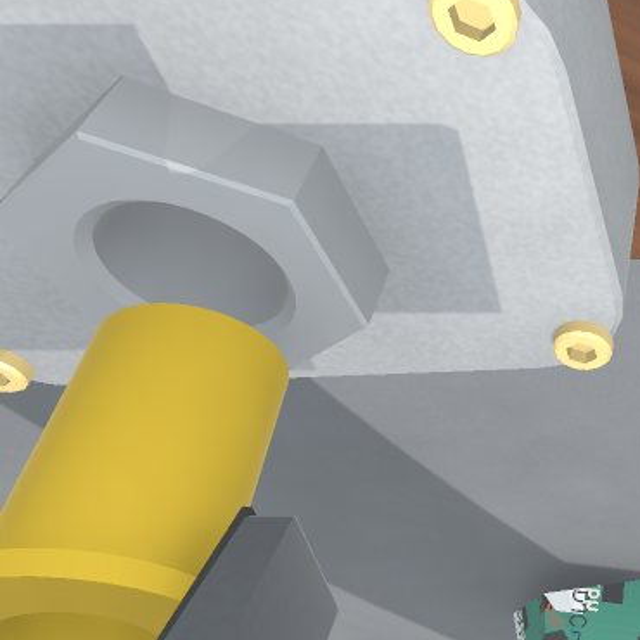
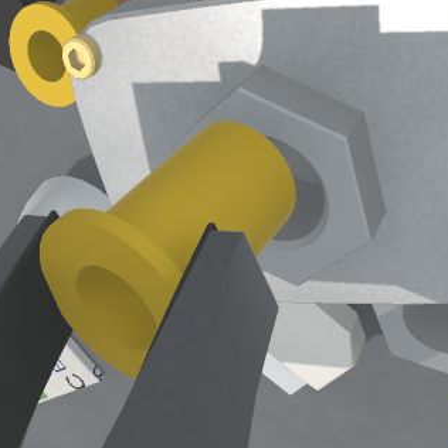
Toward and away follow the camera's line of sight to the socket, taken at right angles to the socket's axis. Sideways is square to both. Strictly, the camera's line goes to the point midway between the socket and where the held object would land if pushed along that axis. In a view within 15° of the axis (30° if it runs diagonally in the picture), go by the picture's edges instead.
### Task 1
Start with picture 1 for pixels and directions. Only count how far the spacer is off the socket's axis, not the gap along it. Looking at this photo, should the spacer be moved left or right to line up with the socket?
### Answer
It should be moved left.

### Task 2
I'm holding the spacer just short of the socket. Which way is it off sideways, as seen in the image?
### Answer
Right.

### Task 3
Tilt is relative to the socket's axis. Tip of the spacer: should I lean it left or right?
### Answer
Right.

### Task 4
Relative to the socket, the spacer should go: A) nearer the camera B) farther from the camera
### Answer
A

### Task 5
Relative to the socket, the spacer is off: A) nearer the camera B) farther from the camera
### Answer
B

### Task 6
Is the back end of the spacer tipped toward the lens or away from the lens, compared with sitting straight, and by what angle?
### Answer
Toward the lens, 5°

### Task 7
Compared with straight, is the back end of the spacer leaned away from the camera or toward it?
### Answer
Toward the camera

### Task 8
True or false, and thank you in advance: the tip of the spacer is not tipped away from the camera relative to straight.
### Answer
False
